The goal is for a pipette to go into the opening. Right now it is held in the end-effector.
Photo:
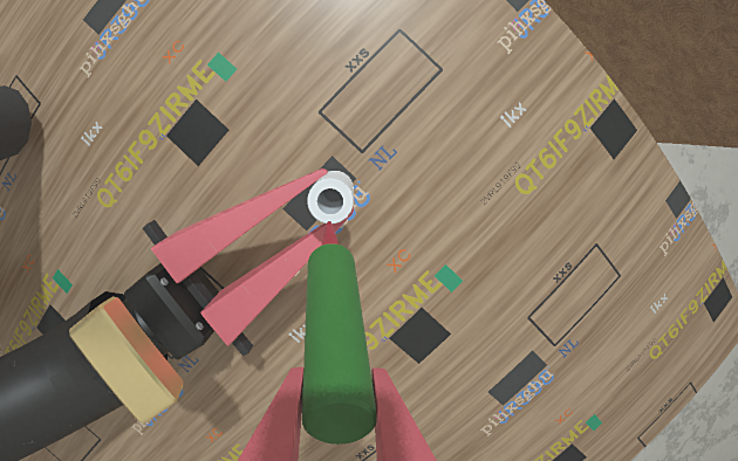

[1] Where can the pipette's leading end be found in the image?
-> (329, 223)
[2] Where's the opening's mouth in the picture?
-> (330, 201)
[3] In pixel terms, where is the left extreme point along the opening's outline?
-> (317, 201)
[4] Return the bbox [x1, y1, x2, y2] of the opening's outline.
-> [317, 188, 343, 214]
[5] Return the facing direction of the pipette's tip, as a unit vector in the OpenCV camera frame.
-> [-0.04, -0.41, 0.91]
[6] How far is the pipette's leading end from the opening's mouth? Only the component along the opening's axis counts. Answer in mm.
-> Hard to tell from nearly end-on: probably 0 to 10 mm. A look from the side would settle it.
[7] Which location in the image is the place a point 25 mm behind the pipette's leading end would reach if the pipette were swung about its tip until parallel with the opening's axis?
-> (325, 235)
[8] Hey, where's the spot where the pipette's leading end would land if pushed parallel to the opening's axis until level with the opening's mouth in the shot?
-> (330, 220)
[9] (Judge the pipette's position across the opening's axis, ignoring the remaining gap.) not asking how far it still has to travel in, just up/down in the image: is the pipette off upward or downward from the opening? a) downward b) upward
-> a
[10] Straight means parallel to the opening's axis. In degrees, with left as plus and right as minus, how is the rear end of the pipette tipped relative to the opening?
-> -4°
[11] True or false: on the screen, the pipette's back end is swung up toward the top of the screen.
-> False
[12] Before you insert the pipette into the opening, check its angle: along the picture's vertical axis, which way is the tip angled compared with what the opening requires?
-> Up
